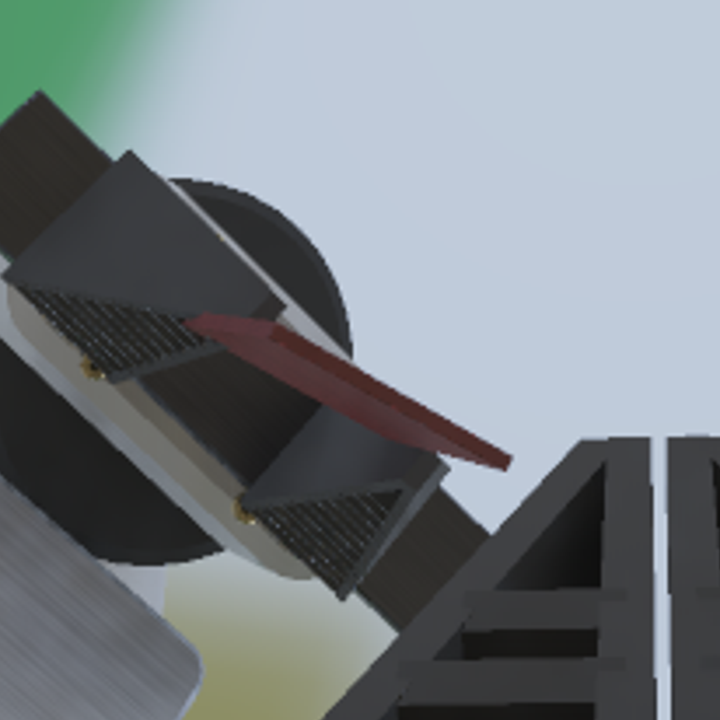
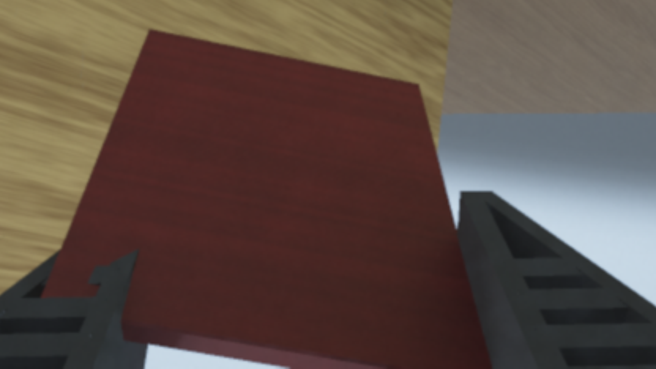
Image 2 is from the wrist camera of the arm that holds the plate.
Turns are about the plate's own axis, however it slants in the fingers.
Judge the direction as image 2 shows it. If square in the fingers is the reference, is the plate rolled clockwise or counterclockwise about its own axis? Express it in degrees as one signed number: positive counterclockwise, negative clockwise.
-14
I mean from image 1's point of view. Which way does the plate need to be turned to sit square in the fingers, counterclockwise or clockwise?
Clockwise
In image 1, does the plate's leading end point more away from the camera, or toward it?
Toward
